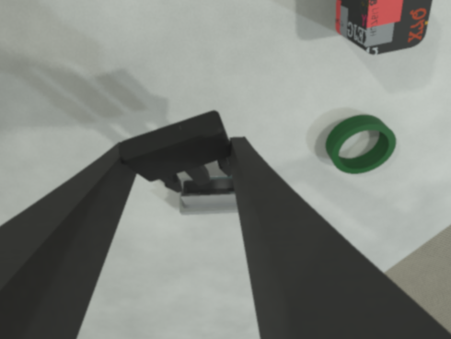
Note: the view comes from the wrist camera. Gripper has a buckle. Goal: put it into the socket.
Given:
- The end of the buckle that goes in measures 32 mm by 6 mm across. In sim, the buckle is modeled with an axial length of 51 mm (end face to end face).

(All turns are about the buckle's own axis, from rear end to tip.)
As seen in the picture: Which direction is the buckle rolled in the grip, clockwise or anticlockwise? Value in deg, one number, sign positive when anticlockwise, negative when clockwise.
12

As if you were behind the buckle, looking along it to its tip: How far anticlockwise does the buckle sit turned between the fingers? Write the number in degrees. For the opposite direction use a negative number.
12

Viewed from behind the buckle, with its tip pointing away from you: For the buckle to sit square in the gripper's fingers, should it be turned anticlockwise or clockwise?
clockwise

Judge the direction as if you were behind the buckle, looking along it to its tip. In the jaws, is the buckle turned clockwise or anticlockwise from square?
anticlockwise
